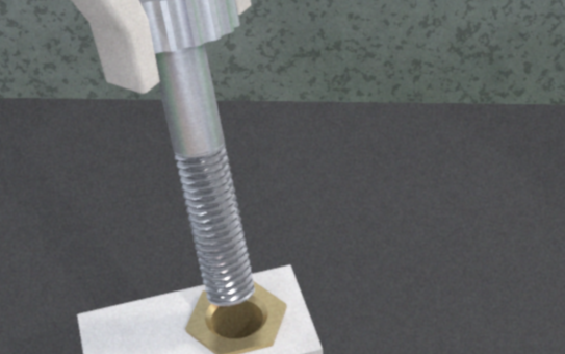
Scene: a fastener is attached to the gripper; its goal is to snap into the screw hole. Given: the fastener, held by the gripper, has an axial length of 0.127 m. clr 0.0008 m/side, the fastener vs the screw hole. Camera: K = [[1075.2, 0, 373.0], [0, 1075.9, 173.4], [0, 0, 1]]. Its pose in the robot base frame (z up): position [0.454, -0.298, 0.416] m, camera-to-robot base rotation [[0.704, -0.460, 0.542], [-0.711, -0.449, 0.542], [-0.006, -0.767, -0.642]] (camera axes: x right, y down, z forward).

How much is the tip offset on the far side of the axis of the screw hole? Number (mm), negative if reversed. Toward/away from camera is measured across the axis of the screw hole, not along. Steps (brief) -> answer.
Tip at (231, 294), screw hole at (236, 315)
Gap along the axis ≈ 11.9 mm
Pushed straight in, it lands at (234, 314)
Its miss has a component of 1.4 px away from the camera
Scale that way ≈ 1.8 px/mm
Offset = 1.4 / 1.8 = 0.8 mm
Answer: +0.8
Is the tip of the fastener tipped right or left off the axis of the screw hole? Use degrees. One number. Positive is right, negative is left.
+4
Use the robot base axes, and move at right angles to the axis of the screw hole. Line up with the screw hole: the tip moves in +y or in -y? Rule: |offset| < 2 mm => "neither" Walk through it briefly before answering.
Move right ≈ 0.9 mm, along [0.83, -0.56, 0.00]
Move away from the camera ≈ -0.8 mm, along [0.56, 0.83, 0.00]
y: 0.9 × -0.56 + -0.8 × 0.83 = -1.2 mm
Answer: neither
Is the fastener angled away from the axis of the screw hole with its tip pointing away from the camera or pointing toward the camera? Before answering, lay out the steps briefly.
If it were straight, the fastener would be seen about 44° from end-on
It's seen about 62° from end-on
Its tail end leans 62 - 44 = 18° away from the camera, so its tip points toward the camera
Answer: Toward
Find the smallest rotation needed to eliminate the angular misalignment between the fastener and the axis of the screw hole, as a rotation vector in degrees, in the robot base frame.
[17, -6, 0]
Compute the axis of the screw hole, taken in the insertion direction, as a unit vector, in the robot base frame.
[0.00, 0.00, -1.00]
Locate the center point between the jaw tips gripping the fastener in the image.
(181, 40)
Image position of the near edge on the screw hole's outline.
(239, 335)
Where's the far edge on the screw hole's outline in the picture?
(234, 296)
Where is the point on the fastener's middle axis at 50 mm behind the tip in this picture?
(206, 181)
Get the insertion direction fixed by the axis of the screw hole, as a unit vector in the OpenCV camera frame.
[0.01, 0.77, 0.64]
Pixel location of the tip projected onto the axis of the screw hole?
(233, 295)
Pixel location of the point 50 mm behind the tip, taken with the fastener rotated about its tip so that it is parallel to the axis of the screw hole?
(219, 201)
